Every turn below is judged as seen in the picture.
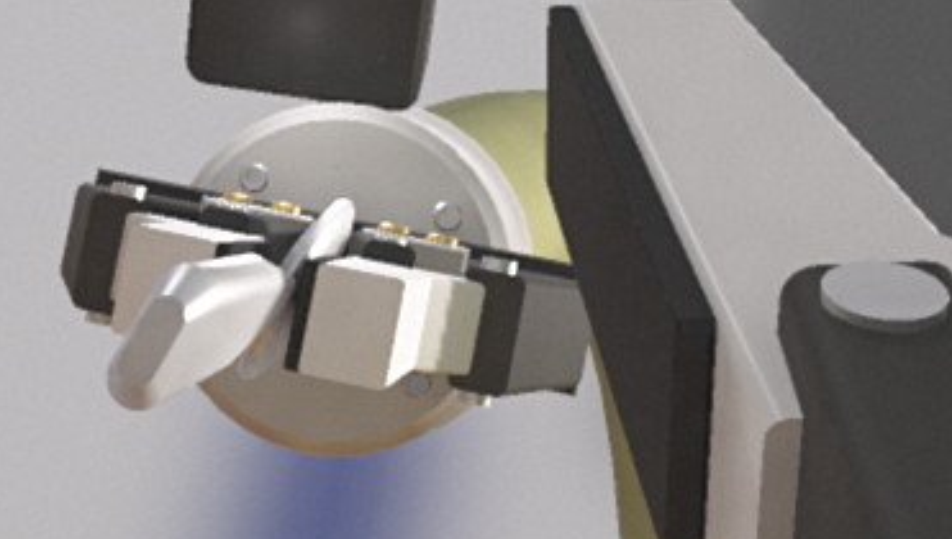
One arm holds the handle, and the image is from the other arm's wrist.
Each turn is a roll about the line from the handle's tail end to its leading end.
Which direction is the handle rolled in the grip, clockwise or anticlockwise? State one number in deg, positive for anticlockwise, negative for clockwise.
-19
